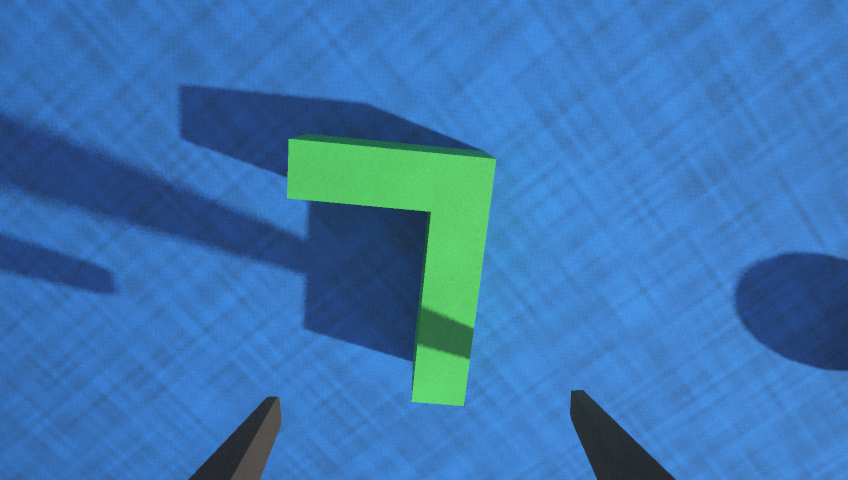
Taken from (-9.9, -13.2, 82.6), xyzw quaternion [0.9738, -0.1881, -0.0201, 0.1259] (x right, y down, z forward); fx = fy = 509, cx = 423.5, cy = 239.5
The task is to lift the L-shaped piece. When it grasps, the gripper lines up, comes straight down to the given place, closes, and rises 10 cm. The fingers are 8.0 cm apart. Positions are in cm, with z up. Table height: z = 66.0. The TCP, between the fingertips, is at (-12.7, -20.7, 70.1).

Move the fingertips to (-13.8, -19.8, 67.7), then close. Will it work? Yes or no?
Yes

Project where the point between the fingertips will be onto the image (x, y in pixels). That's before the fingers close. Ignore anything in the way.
(381, 351)

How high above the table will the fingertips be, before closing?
1.7 cm

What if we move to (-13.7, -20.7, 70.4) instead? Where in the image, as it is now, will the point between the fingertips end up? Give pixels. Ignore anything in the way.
(391, 421)
